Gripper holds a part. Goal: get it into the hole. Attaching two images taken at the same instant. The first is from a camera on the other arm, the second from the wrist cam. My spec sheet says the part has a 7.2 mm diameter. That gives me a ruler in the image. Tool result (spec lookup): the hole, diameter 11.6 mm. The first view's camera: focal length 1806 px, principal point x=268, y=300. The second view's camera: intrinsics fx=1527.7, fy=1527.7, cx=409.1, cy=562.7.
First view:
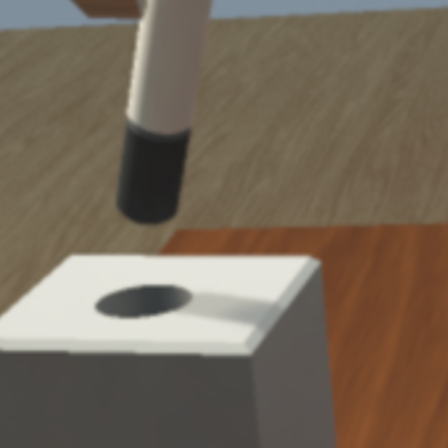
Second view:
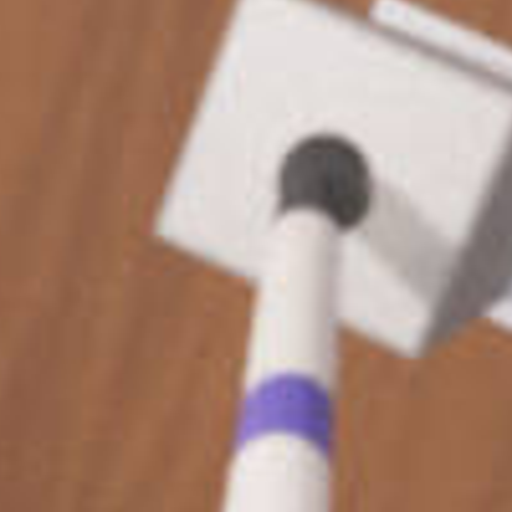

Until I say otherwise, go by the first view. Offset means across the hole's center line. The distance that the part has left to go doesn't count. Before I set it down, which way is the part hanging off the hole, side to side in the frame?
Right
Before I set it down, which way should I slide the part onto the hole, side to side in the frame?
Left
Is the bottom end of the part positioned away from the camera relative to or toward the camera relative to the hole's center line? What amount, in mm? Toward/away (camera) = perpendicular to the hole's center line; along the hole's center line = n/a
toward, 1 mm
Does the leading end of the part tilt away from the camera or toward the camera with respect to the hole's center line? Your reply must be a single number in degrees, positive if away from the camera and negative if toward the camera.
20
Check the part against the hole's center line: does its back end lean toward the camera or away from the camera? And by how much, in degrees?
toward, 20°
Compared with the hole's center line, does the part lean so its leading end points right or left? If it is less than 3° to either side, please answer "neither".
left
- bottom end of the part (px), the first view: x=145, y=212
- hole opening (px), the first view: x=143, y=300
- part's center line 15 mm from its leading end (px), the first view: x=162, y=101
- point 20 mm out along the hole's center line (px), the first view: x=123, y=135
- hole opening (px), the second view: x=325, y=185
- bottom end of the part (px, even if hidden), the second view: x=311, y=195
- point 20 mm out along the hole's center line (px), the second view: x=273, y=189
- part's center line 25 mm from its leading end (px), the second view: x=300, y=299
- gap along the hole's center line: 11 mm
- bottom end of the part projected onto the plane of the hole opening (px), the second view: x=337, y=192
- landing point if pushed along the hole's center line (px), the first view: x=156, y=301
